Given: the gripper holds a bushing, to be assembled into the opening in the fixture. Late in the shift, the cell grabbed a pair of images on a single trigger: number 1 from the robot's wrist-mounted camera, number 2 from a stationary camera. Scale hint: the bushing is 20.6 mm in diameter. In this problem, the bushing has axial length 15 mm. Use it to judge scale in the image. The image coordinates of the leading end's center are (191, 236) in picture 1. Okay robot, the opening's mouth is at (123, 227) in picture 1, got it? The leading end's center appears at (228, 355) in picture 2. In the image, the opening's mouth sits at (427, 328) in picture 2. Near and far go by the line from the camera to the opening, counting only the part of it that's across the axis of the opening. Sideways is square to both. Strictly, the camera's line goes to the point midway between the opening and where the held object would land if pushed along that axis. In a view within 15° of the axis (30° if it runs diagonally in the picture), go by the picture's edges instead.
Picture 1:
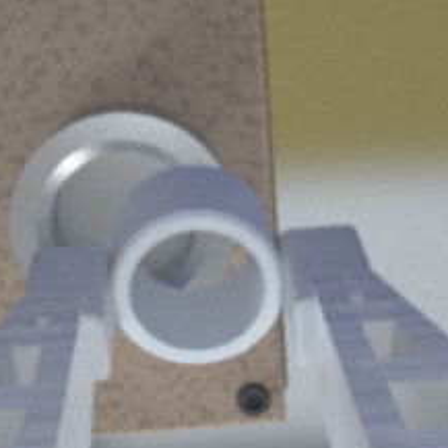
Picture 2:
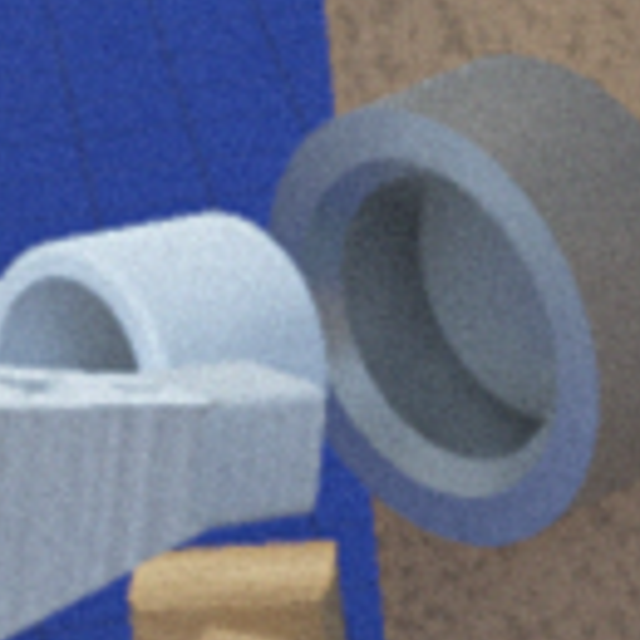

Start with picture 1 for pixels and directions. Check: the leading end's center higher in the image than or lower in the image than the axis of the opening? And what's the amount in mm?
1.6 mm higher
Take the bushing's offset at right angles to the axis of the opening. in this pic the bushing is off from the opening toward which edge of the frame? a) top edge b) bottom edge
a
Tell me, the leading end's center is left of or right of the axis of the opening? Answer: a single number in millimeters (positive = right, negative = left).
9.8
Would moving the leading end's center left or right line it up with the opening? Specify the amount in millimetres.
9.8 mm left
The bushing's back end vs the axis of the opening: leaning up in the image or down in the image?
Down
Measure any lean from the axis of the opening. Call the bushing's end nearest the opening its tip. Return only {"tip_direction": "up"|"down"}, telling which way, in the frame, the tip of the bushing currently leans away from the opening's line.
{"tip_direction": "up"}
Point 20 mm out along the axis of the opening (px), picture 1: (114, 269)
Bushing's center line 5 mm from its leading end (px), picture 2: (176, 367)
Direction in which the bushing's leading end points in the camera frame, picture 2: [0.70, -0.09, 0.71]
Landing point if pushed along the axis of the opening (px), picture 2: (331, 308)
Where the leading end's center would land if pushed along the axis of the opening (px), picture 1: (190, 217)
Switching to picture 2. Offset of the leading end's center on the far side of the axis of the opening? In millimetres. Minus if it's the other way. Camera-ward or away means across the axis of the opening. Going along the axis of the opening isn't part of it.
9.0
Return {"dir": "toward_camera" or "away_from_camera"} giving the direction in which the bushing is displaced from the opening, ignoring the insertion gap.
{"dir": "away_from_camera"}
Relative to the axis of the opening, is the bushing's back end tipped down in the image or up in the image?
Up
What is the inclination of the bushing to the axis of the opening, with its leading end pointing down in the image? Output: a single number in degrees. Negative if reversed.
9
